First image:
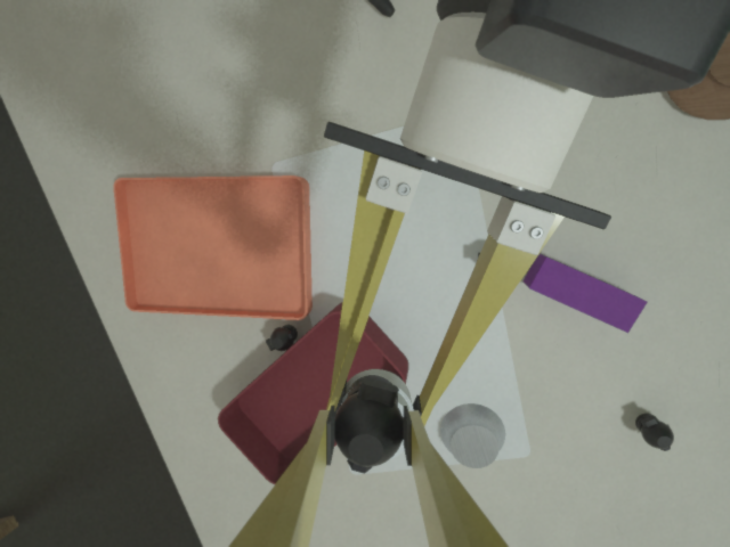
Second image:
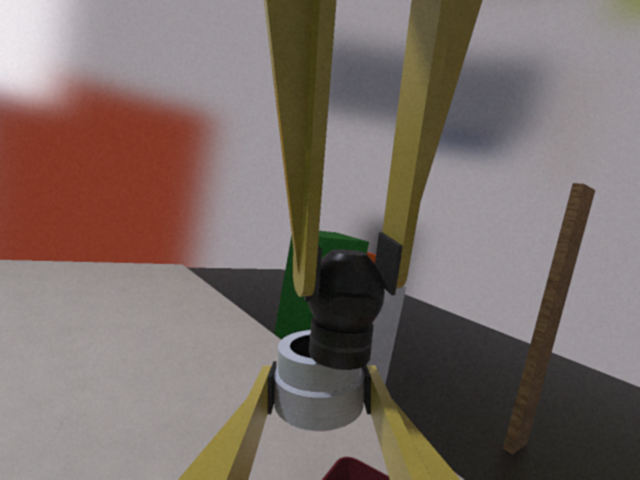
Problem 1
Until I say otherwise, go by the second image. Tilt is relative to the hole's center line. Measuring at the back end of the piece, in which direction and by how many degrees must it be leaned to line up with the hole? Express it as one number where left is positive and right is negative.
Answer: +4°

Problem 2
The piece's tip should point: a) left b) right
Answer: b

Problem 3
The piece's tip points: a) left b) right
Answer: a

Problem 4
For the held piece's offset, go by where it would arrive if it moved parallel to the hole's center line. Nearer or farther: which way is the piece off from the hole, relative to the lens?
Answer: Nearer

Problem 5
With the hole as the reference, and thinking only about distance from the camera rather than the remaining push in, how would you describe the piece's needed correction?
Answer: Further from the camera

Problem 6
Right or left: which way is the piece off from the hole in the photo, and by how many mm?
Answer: Right, 7.3 mm

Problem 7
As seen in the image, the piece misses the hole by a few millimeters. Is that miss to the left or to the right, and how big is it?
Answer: To the right, 7.3 mm
